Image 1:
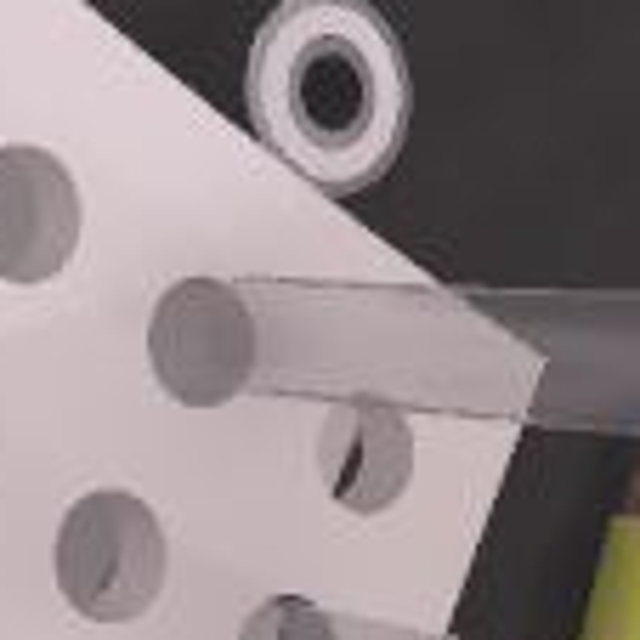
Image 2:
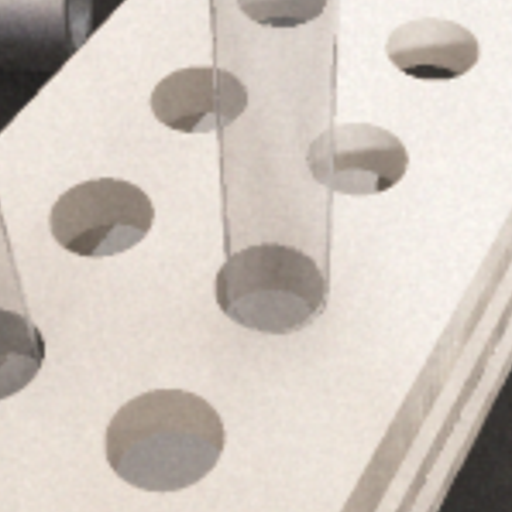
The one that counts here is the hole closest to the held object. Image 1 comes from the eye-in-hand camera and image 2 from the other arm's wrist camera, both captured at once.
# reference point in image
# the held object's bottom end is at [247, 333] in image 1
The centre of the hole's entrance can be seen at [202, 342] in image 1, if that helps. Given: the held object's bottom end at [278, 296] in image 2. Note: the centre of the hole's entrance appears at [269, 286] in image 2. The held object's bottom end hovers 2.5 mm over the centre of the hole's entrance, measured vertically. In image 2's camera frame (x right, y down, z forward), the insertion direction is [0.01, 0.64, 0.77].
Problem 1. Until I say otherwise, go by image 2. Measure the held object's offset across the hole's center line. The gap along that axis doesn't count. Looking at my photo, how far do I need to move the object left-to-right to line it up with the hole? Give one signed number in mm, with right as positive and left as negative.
-1 mm
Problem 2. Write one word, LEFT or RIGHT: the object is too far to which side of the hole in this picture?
RIGHT
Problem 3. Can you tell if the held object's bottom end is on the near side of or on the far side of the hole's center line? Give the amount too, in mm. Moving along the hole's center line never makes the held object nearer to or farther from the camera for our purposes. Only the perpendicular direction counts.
near side, 3 mm
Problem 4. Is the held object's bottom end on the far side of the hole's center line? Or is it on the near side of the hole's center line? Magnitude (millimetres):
near side, 3 mm
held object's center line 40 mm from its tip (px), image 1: [550, 358]
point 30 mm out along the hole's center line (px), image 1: [411, 365]
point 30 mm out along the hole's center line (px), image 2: [262, 73]
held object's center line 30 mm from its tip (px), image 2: [275, 79]
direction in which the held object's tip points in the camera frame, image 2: [0.01, 0.63, 0.78]
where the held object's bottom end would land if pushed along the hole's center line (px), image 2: [278, 311]
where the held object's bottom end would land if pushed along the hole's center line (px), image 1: [232, 332]
